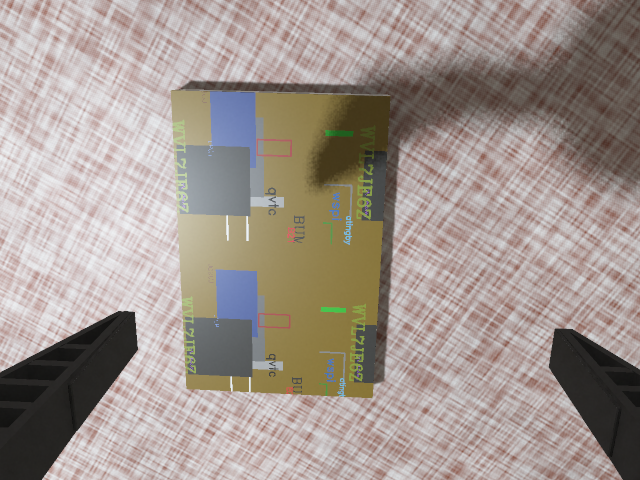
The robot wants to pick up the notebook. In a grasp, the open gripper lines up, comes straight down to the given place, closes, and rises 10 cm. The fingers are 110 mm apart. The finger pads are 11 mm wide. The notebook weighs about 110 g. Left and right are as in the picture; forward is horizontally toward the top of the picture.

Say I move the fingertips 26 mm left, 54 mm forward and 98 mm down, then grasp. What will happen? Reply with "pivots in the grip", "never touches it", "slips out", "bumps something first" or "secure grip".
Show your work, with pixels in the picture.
Open fingertips: (147, 102) and (417, 108)
Their height above the table: 8 mm
Way in: clear.
The fingers overlap it by 4 mm from their tips.
Width at the pads: 87 mm
Once gripped, the pads press on it head-on.
Weight: about 110 g
Center of mass: (280, 251), 64 mm horizontally from the middle of where it's gripped
The pads can hold that.
Answer: secure grip
